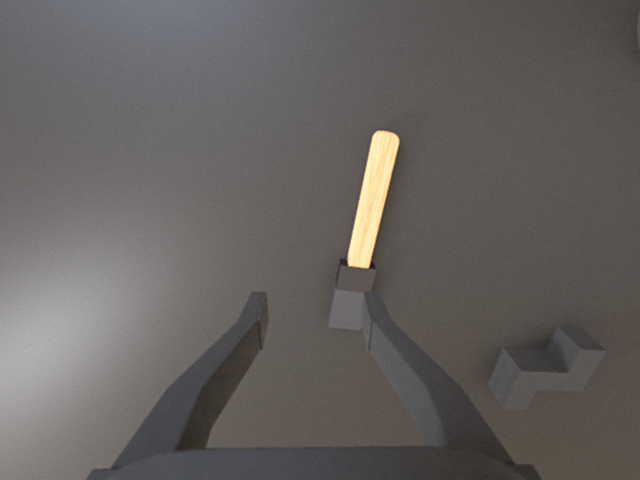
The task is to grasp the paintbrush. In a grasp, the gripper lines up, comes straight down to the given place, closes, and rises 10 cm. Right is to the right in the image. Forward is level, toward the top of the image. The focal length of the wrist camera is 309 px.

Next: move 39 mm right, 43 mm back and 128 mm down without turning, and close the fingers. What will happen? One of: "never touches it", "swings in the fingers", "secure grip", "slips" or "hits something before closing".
secure grip

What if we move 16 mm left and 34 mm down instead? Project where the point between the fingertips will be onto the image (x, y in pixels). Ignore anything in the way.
(287, 269)

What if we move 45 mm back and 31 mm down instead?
(315, 334)

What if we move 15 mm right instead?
(347, 305)

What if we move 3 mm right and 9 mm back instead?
(320, 322)

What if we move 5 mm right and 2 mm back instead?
(326, 308)

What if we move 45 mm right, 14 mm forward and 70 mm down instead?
(383, 222)

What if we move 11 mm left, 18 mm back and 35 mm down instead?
(296, 293)

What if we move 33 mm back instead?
(315, 358)
